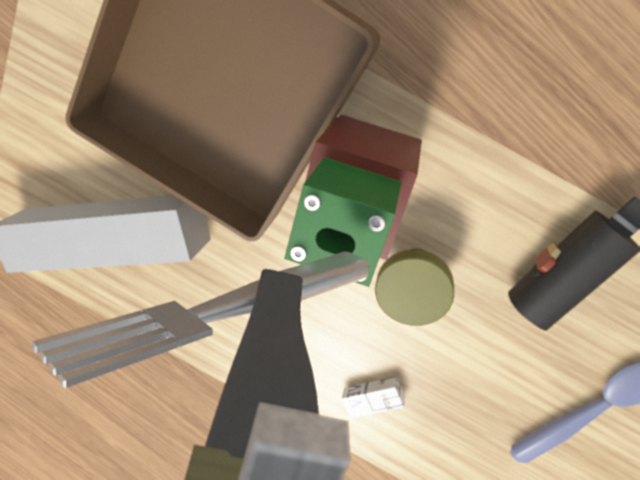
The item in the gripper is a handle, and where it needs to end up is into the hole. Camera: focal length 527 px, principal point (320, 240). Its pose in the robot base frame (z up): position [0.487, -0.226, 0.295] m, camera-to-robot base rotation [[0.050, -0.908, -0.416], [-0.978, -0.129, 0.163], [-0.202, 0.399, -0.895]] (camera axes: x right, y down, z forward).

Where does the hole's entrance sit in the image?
(335, 242)
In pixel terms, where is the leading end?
(360, 263)
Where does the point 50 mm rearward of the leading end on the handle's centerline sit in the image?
(256, 296)
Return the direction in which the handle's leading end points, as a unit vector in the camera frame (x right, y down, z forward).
[0.69, -0.17, 0.71]
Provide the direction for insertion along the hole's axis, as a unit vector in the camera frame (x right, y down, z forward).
[0.20, -0.40, 0.89]
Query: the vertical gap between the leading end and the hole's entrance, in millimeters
13.2 mm
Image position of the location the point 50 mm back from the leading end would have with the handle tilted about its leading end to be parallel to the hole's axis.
(337, 340)
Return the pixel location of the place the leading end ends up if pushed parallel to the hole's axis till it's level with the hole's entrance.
(364, 248)
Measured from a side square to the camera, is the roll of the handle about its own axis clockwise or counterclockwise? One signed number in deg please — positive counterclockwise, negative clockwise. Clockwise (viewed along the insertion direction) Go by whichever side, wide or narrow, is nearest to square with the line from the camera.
-35
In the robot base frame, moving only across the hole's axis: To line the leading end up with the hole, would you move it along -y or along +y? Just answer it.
+y
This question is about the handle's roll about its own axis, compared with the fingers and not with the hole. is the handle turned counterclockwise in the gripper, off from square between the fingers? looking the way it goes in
yes
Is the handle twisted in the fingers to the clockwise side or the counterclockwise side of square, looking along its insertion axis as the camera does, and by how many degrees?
the counterclockwise side, 10 degrees
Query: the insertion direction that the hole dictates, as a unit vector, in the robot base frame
[0.00, 0.00, -1.00]
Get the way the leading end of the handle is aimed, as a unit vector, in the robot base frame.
[-0.10, -0.53, -0.84]
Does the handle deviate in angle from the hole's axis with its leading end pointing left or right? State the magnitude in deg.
Right, 33°
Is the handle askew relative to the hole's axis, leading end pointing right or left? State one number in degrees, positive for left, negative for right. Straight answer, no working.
-33
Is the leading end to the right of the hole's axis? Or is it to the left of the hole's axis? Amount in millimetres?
Right, 11.8 mm
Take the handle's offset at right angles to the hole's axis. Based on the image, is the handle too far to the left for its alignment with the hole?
No
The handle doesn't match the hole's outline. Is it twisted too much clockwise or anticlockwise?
anticlockwise
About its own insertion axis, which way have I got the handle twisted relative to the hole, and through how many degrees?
Counterclockwise, through 10 degrees.
